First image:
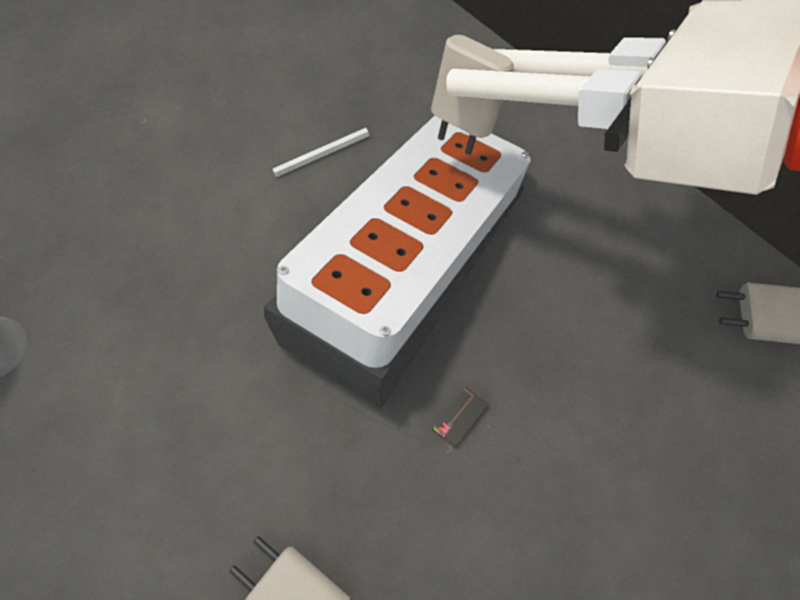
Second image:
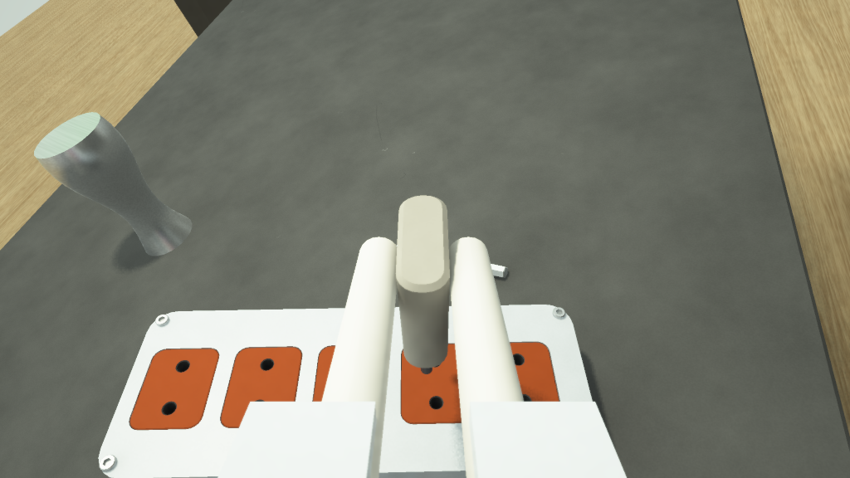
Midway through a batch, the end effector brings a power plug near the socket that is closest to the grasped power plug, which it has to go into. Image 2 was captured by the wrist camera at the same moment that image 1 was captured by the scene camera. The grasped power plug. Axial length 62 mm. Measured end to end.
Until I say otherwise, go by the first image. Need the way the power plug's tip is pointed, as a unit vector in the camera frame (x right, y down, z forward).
[-0.15, 0.60, 0.79]

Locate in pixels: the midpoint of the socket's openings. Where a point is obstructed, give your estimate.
[446, 179]

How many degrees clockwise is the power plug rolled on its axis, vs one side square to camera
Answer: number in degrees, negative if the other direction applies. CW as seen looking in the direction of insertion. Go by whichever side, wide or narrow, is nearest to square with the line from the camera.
+19

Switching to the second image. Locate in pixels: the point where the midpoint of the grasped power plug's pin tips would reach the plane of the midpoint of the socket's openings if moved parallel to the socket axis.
[426, 382]

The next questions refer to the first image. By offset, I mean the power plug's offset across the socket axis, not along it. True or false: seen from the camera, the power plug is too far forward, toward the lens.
True

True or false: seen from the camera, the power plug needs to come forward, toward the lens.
False

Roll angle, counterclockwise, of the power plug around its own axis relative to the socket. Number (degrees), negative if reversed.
-1

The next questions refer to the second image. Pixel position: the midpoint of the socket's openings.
[435, 381]

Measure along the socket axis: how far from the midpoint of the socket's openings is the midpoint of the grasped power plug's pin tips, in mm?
28.8 mm

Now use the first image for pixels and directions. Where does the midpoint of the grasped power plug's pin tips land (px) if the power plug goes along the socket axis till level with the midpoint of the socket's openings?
[443, 182]

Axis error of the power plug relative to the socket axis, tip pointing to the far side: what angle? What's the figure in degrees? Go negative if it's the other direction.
+1

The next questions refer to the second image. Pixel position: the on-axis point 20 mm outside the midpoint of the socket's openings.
[436, 357]

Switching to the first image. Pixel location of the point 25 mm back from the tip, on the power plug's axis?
[463, 110]

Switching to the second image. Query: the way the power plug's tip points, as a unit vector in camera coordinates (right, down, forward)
[0.02, 0.67, 0.74]

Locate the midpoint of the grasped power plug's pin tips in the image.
[426, 346]

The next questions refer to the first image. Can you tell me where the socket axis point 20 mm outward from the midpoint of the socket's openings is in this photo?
[453, 154]

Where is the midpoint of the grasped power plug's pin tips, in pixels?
[454, 145]

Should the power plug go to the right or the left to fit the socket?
It should go to the right.

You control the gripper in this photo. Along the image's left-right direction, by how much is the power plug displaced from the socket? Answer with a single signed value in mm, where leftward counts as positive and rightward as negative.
+0.9 mm

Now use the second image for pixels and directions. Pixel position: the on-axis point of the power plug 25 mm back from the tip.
[425, 309]
